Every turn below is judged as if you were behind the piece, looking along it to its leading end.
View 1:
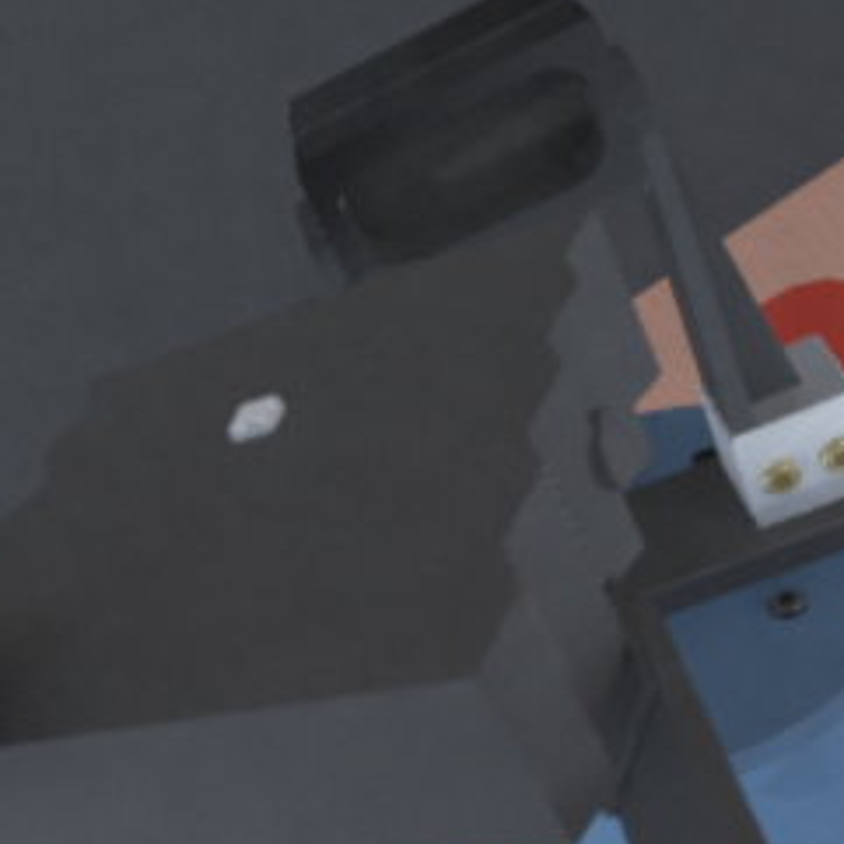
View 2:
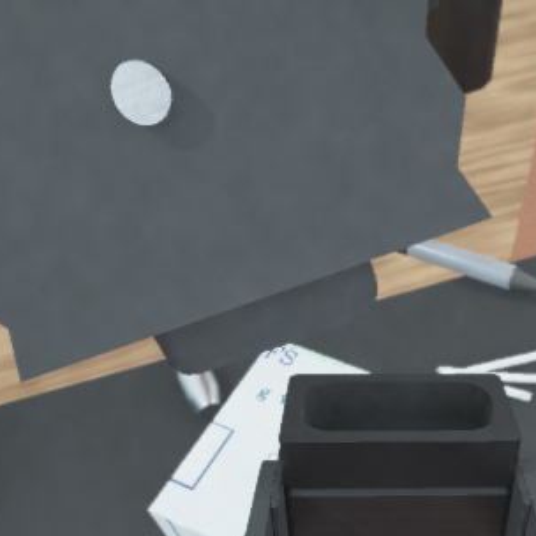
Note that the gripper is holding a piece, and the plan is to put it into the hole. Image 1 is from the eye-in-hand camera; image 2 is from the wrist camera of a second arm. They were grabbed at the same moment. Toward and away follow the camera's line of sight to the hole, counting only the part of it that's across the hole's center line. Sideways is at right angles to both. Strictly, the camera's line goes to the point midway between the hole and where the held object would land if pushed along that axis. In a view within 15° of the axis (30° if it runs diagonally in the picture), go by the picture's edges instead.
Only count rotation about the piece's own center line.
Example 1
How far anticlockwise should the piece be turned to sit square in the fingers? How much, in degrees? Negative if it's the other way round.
-32.6
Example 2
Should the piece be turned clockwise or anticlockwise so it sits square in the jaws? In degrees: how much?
Clockwise, 32.6°
